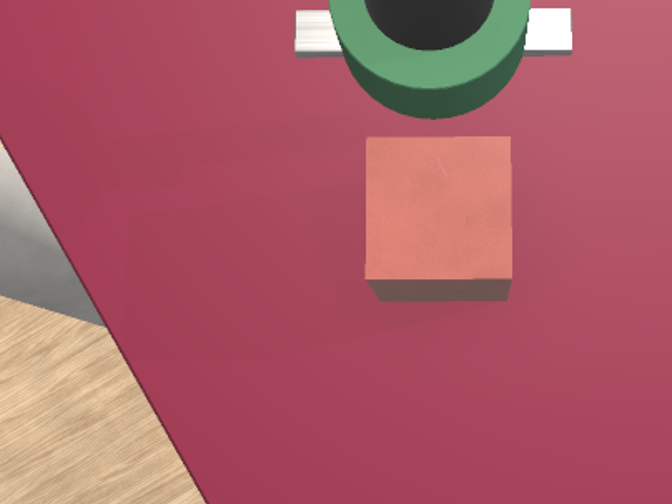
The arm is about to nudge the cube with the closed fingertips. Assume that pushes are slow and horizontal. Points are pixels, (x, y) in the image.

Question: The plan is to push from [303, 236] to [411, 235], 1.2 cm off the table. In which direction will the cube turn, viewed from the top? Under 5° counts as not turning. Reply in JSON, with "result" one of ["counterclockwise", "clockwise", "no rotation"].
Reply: {"result": "no rotation"}

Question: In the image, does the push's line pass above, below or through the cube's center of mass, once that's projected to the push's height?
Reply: Through it

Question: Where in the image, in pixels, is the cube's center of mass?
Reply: [441, 224]
